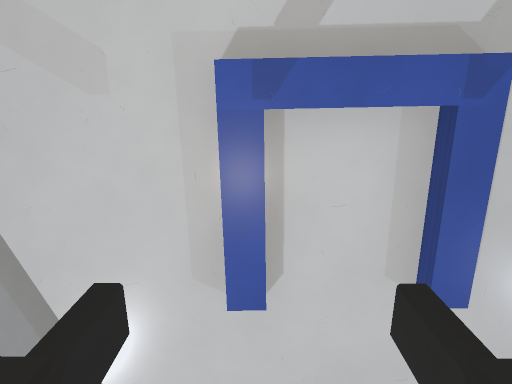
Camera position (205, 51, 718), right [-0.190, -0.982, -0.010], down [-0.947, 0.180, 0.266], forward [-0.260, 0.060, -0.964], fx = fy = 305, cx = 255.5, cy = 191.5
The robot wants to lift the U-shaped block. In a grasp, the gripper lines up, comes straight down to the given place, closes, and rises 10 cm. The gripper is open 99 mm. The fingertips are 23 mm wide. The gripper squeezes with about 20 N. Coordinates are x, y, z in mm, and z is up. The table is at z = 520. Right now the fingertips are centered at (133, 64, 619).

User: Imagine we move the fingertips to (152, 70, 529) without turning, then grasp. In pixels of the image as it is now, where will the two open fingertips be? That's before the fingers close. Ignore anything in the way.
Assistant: (168, 196) and (321, 196)

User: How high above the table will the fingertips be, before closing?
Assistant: 9 mm

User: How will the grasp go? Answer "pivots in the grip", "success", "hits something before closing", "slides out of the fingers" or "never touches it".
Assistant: success
